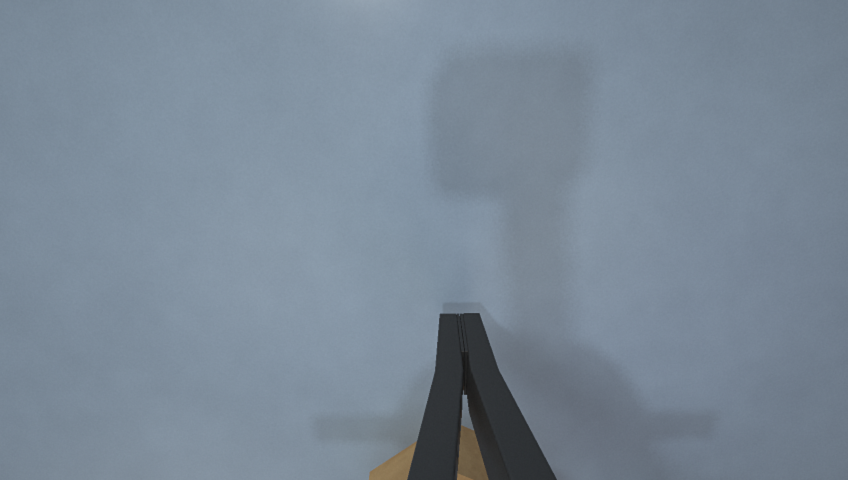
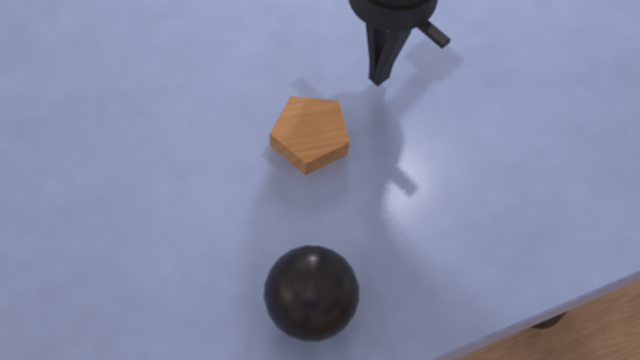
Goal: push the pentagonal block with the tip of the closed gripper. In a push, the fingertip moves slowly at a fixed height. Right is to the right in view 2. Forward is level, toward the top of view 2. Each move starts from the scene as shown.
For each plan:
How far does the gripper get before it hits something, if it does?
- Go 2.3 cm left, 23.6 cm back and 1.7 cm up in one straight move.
About 19.7 cm
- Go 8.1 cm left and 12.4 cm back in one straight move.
About 4.6 cm
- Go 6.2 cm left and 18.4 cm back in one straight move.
About 6.6 cm
